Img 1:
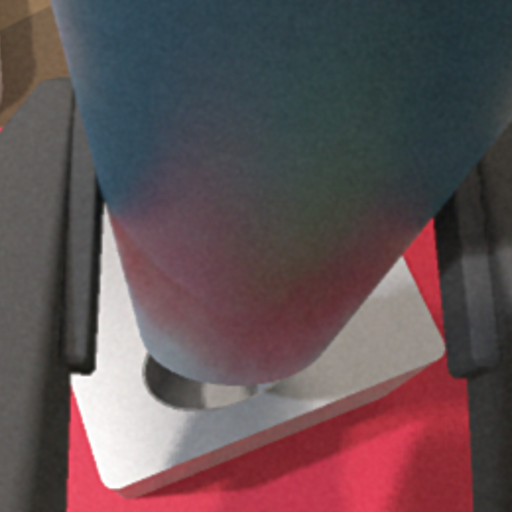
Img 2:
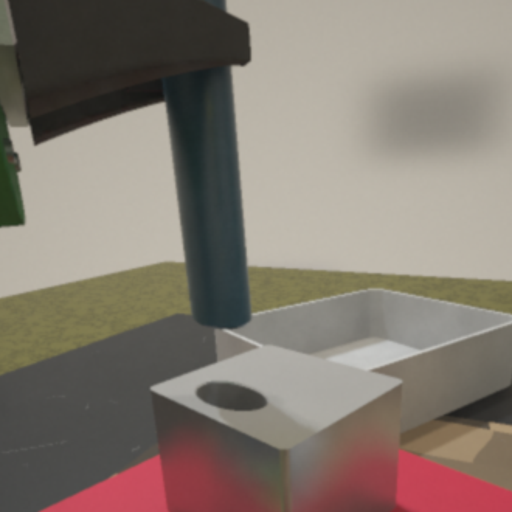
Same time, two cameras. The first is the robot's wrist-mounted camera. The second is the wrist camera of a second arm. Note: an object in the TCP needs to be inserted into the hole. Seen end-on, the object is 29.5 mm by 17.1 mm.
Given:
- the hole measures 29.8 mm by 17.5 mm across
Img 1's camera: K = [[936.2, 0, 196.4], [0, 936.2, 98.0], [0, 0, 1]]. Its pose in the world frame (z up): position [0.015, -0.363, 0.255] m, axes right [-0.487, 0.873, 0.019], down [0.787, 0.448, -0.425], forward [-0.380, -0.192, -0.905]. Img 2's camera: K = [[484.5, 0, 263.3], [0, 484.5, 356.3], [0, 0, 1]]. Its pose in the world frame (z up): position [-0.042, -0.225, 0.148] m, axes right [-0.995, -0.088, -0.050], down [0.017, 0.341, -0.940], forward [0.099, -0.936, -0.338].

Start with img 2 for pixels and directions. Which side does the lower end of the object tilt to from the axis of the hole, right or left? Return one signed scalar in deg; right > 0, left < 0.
1
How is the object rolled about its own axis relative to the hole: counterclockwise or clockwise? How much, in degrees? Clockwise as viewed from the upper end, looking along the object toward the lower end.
21° clockwise
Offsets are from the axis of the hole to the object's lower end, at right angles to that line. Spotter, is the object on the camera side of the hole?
Yes
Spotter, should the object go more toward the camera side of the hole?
No
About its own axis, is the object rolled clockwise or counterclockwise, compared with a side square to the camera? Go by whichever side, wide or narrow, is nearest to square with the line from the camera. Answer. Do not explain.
counterclockwise
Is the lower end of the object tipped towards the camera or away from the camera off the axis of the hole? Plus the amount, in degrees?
0°
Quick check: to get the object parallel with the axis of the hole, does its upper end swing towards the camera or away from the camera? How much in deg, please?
0°
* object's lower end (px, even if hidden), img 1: (234, 329)
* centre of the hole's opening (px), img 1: (224, 352)
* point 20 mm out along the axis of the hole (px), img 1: (230, 330)
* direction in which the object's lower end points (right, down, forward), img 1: [-0.01, 0.41, 0.91]
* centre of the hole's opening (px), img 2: (230, 394)
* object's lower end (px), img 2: (221, 318)
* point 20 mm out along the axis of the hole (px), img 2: (225, 337)
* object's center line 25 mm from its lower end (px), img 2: (212, 236)
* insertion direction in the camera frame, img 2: [0.05, 0.94, 0.34]
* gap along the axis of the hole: 26 mm
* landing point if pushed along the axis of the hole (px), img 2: (227, 396)
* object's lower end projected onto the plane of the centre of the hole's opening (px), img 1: (226, 359)
